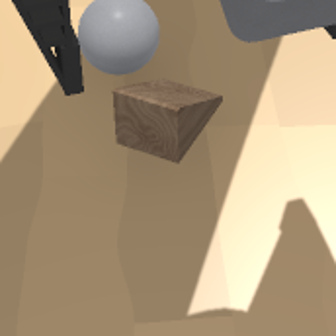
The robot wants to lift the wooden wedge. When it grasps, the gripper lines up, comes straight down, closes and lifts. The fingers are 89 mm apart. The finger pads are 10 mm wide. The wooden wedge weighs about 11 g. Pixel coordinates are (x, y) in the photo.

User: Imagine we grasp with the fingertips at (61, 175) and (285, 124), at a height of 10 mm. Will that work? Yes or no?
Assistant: No
